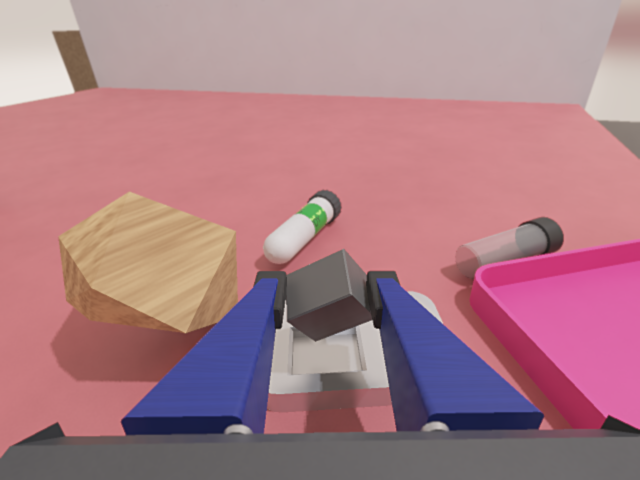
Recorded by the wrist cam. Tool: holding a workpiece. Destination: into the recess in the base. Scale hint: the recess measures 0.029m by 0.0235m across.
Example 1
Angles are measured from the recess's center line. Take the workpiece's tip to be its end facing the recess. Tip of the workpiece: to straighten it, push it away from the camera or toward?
Toward
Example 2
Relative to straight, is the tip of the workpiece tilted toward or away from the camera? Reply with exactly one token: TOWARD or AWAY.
AWAY
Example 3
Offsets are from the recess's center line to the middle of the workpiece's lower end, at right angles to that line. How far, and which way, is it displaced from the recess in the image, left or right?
7.3 mm right
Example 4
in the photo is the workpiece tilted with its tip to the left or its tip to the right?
right
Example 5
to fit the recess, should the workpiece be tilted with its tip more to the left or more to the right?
left
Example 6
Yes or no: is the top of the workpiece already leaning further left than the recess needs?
yes
